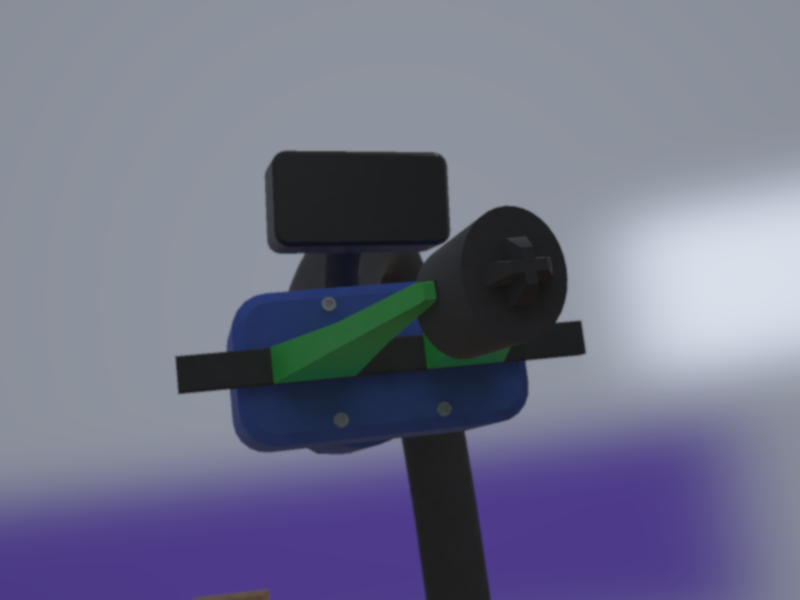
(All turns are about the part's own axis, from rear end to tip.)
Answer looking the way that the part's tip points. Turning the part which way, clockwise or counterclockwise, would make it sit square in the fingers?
Counterclockwise
